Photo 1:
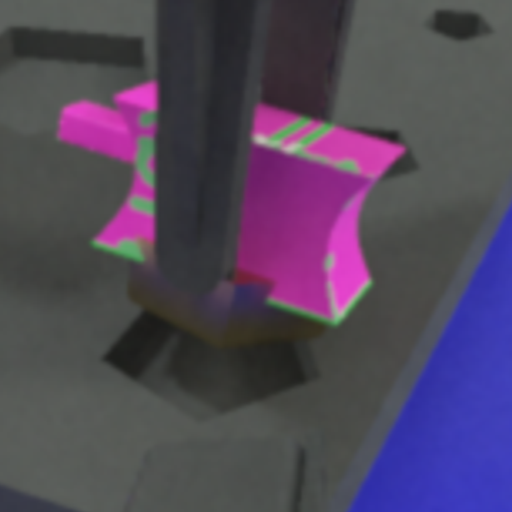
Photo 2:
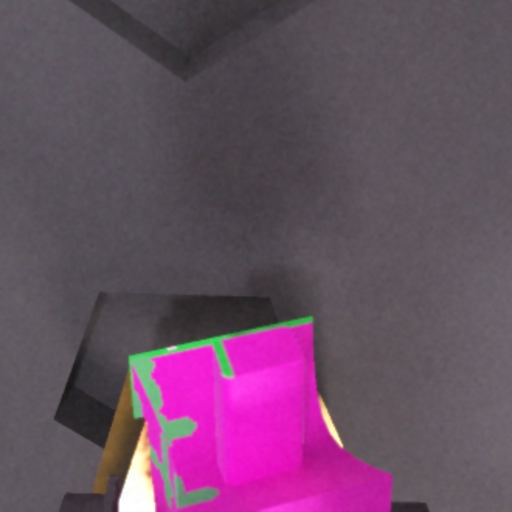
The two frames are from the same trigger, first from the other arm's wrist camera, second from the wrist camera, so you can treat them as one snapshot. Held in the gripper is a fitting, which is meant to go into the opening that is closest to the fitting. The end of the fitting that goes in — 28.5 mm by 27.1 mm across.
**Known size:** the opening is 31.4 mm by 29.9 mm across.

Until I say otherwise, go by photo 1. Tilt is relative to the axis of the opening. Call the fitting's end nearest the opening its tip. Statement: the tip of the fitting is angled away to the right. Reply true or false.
false

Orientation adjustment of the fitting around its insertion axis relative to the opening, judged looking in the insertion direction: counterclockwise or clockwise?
clockwise

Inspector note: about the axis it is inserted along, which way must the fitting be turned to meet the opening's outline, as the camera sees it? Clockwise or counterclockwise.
clockwise

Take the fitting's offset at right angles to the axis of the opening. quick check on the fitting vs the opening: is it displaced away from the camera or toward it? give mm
away from the camera, 3.2 mm

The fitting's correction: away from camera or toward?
Toward the camera.

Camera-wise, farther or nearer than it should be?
Farther

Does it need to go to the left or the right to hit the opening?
left

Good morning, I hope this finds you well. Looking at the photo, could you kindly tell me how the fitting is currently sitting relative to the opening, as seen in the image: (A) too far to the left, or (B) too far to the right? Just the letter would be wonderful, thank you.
B

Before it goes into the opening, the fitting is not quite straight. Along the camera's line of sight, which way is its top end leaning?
Away from the camera
